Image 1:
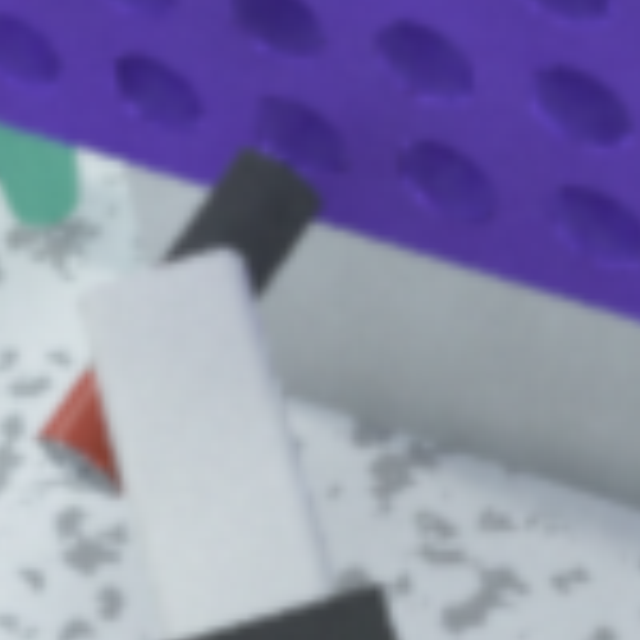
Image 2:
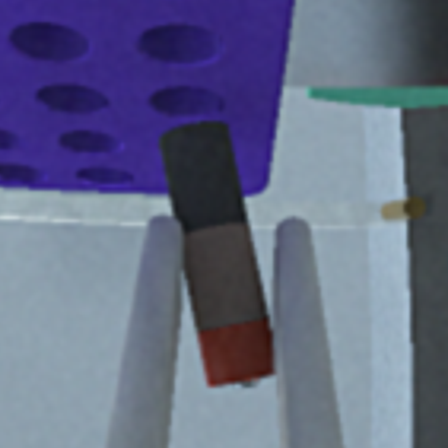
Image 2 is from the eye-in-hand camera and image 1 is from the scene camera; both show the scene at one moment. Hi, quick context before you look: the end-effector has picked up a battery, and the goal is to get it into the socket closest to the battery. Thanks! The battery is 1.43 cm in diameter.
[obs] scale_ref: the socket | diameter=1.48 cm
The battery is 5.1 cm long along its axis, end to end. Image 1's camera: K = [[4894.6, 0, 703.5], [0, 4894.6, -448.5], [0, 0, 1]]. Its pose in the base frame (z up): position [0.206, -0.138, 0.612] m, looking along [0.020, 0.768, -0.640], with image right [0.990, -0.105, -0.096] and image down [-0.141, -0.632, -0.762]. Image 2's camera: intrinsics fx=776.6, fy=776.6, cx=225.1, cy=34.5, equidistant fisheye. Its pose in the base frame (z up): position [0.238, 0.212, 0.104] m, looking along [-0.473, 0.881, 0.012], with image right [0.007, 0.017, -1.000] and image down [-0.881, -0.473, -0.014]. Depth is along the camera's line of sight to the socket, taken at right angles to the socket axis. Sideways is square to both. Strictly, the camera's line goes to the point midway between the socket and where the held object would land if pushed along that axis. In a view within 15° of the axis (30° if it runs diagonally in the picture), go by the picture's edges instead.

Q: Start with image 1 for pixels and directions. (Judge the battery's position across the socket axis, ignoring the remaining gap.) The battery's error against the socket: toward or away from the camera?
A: Away
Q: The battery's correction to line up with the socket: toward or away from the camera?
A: Toward
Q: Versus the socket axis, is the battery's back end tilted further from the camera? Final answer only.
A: yes
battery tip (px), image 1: [282, 177]
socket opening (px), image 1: [299, 138]
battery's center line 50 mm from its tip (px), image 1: [77, 468]
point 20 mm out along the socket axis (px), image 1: [229, 238]
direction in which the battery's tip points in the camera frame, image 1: [0.51, -0.73, 0.45]
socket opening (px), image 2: [186, 103]
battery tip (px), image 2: [193, 131]
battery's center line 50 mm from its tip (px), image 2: [244, 380]
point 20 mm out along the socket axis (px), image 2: [182, 197]
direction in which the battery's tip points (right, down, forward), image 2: [-0.20, -0.91, 0.37]
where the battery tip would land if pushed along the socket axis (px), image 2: [194, 102]
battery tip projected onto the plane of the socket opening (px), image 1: [304, 146]
